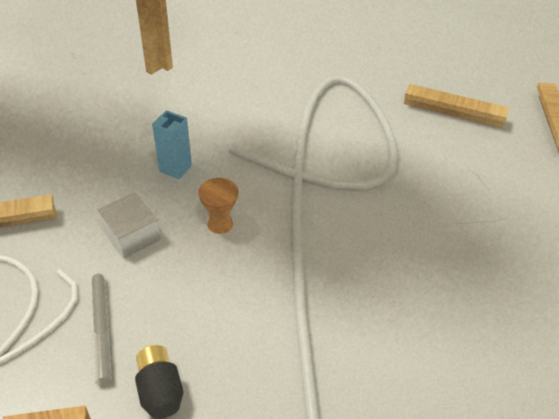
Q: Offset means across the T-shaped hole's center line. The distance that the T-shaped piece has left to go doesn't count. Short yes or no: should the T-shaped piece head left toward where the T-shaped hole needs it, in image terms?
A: No
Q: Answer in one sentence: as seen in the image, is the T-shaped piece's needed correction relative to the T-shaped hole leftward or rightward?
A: Its needed correction is rightward.
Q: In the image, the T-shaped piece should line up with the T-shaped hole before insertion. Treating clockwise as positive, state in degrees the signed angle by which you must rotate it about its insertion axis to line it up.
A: -11°
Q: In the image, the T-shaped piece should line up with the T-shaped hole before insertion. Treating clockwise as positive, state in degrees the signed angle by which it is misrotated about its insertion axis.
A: +11°
